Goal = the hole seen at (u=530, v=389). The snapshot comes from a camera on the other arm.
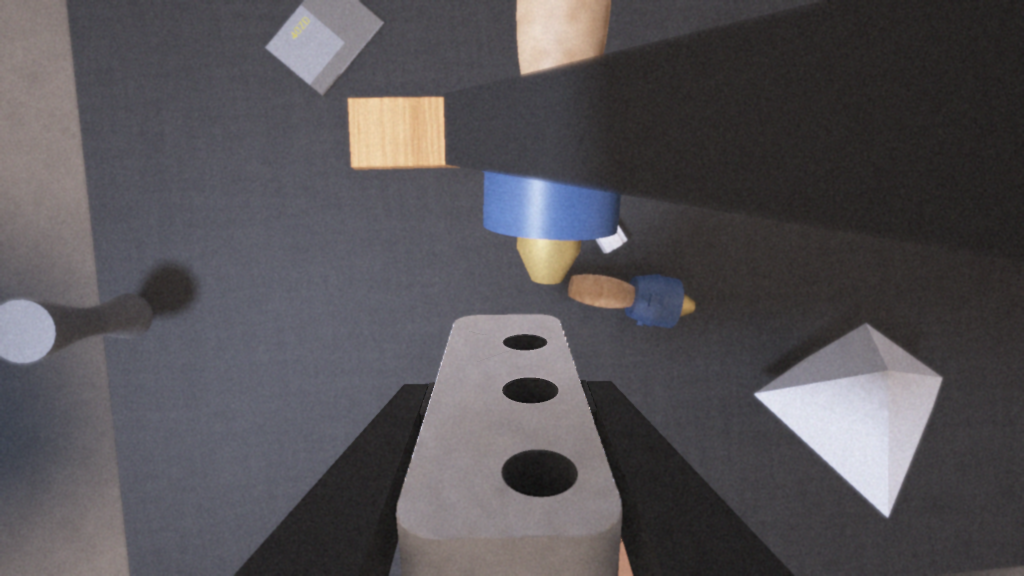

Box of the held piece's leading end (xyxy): [531, 275, 562, 284]
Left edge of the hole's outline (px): (503, 389)
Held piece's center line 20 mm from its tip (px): (553, 172)
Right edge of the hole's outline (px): (557, 390)
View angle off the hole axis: 63 degrees
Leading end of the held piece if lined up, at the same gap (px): (530, 266)
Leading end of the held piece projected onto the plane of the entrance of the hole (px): (545, 415)
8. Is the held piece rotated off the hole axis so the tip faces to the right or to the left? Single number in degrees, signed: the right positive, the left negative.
-3
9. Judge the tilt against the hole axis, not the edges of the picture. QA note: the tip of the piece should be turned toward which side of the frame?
Right
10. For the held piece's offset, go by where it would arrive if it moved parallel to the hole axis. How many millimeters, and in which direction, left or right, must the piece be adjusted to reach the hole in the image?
3.3 mm, left
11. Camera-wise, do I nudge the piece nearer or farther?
farther
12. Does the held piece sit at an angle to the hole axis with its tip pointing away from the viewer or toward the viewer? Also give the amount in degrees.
Away, 2 degrees
